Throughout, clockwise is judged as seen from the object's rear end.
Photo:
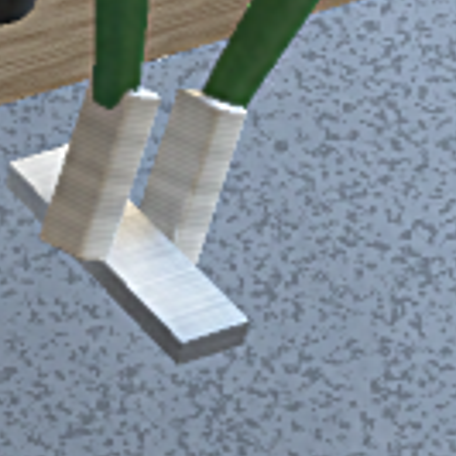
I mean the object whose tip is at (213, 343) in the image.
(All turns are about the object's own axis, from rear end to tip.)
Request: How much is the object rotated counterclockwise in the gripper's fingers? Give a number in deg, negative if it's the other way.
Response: -25.4

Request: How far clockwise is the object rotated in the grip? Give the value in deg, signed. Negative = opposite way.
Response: 25.4
